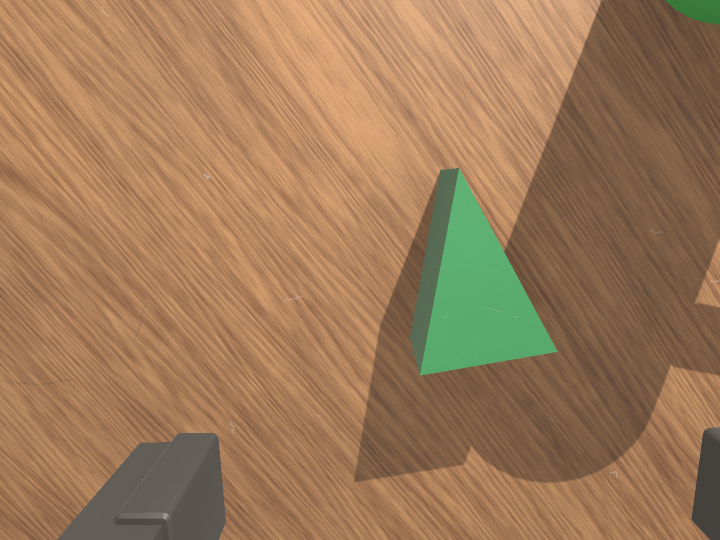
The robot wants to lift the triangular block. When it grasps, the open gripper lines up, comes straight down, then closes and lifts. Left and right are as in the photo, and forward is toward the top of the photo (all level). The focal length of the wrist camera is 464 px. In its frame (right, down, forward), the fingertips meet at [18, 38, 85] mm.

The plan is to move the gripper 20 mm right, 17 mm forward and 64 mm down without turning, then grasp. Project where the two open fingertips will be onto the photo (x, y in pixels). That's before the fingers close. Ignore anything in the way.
[348, 299] and [626, 295]

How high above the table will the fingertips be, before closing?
40 mm

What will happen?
The fingers miss it, and close on air.
